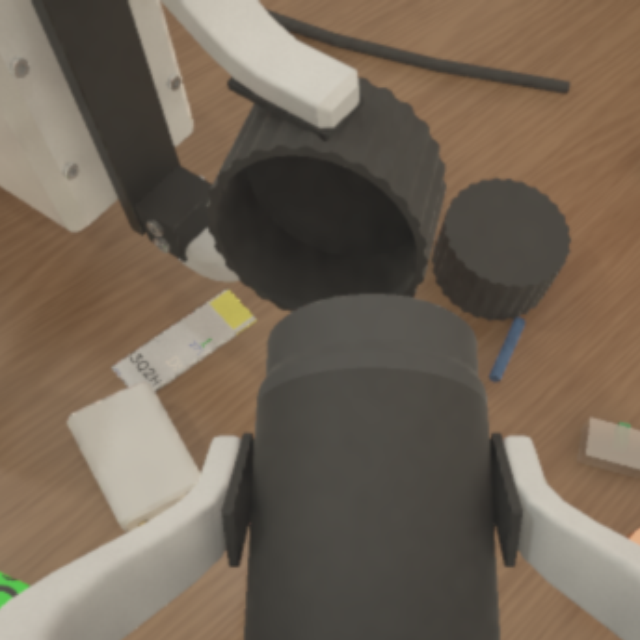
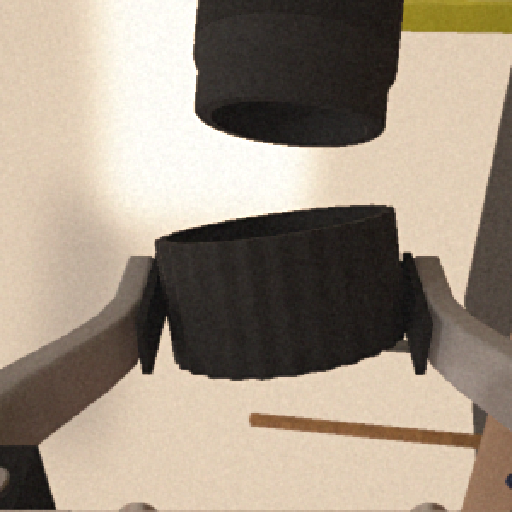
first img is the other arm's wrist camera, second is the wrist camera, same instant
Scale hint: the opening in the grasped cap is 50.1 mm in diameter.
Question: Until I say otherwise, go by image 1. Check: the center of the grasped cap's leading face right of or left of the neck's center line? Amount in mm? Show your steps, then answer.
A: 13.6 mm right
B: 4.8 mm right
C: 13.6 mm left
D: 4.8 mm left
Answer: Leading end at (316, 246), neck at (372, 345)
Gap along the axis ≈ 26.3 mm
Pushed straight on, it lands at (313, 343)
Its miss has a component of 58.9 px left
Scale that way ≈ 4.32 px/mm
Offset = 58.9 / 4.32 = 13.6 mm
Final answer: C

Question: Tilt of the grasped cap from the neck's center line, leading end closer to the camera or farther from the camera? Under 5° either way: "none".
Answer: closer

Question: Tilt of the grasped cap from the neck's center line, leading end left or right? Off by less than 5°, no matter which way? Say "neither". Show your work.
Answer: Leading end at (316, 246)
20 mm back along its center line: (335, 192)
If it were straight, that would be at (317, 177)
The difference has a component of 17.4 px right
At about 3.94 px/mm, that's 17.4 / 3.94 = 4.4 mm
Its back end leans asin(4.4 / 20) = 13° that way, so its leading end points left
Final answer: left

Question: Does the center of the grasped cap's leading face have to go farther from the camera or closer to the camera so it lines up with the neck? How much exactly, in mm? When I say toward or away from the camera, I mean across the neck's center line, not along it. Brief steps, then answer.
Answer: Image 1: leading end at (316, 246), neck at (372, 345)
Image 2: leading end at (274, 222), neck at (288, 125)
Let g be the gap along the axis, d the offset away from image 1's camera, and s the offset to the right in image 1
s ≈ -13.6 mm
In image 1 it looks 23.9 mm out along the axis: 0.89 g - 0.45 d - 0.02 s = 23.9
In image 2 it looks -1.2 mm across the axis (right is positive): 1.0 d + 0.06 s = -1.2
Solving: g = 26.4 mm, d = -0.4 mm
Final answer: farther, 0.4 mm

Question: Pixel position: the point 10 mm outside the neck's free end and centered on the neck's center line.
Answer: (372, 307)

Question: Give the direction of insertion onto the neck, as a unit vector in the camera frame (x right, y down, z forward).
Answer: [0.00, 0.95, -0.32]

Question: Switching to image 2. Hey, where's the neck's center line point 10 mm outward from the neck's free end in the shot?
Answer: (284, 164)

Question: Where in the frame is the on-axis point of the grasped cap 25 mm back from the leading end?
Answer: (288, 327)

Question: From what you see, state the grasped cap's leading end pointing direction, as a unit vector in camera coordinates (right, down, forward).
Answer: [-0.14, -0.98, -0.17]

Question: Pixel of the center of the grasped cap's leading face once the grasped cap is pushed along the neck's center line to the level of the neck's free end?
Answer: (285, 110)

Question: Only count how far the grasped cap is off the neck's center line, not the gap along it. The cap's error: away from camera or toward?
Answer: Toward the camera.
